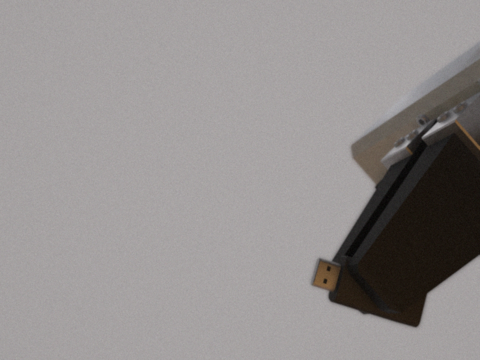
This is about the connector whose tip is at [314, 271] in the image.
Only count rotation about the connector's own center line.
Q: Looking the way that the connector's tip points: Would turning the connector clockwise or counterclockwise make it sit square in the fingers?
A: clockwise

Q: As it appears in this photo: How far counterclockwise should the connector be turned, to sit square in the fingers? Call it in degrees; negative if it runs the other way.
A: 9

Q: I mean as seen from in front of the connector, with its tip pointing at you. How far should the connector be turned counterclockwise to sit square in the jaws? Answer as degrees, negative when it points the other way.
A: 9
